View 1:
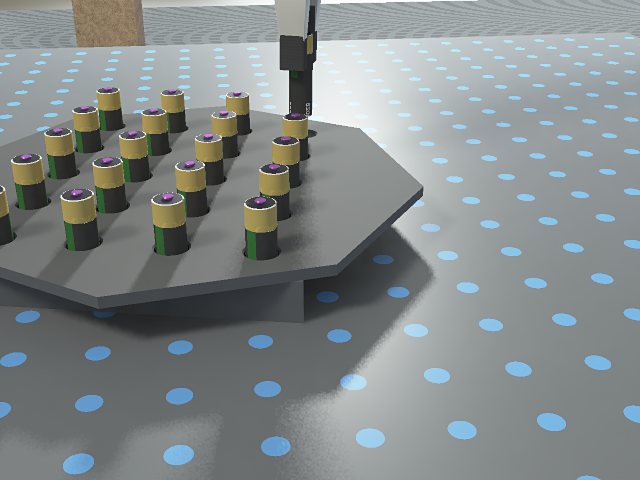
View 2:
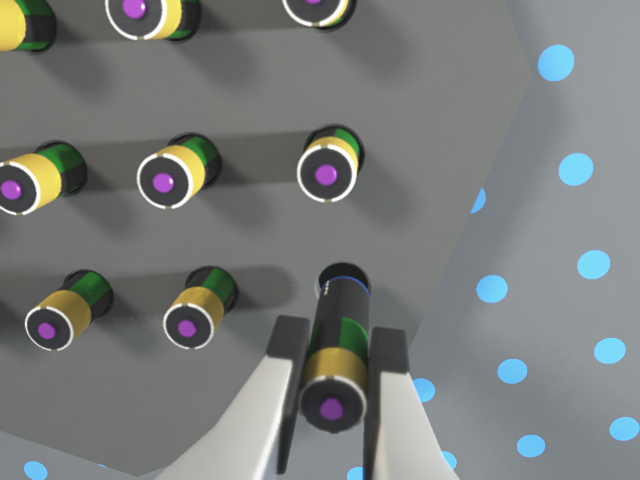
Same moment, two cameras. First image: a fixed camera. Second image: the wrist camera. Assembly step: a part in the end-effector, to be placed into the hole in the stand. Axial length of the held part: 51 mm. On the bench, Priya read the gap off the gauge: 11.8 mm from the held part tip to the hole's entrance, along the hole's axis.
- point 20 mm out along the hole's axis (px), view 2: (337,318)
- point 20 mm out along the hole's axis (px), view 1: (303,102)
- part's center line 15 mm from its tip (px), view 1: (300,90)
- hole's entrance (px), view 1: (303,133)
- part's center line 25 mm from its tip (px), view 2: (339,343)
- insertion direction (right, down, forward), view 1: [0.00, 0.90, 0.44]
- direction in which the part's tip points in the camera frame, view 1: [-0.01, 0.90, 0.43]
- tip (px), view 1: (300,114)
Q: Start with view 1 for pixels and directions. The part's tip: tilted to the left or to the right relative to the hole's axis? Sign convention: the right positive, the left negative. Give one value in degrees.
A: -1
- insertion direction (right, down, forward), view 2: [0.10, -0.34, 0.94]
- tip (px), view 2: (344,298)
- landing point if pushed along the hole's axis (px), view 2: (346,281)
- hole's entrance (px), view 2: (342,287)
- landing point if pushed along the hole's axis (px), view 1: (300,132)
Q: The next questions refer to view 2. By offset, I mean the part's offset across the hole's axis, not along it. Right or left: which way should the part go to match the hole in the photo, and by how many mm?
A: Left, 1 mm
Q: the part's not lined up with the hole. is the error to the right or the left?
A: to the right
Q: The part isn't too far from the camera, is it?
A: No, it isn't.
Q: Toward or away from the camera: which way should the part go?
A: Away from the camera
